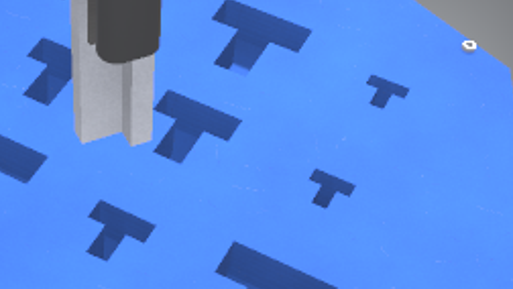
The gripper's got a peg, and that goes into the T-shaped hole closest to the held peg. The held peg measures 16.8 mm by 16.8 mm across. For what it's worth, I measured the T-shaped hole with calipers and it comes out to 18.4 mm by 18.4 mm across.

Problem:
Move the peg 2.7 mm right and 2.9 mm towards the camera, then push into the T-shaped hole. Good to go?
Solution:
Not yet. Tilt the peg's tail end 2° right and 3° towards the camera, pivoting on its tip. Roll it 38° counterclockwise, as seen from its tail end. Then make that move, and slide it straight in.
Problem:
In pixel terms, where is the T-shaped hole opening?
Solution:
(112, 234)
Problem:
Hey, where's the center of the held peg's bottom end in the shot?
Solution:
(108, 130)
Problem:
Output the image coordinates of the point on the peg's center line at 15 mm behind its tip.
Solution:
(108, 87)
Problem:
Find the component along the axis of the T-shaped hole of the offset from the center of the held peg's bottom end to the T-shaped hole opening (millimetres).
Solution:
40.3
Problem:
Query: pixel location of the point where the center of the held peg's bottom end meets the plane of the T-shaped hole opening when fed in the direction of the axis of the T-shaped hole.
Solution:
(103, 225)
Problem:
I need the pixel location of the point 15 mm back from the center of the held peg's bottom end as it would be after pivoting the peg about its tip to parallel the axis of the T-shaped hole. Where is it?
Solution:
(110, 89)
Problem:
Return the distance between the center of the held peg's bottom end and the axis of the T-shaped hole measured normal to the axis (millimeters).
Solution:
3.9
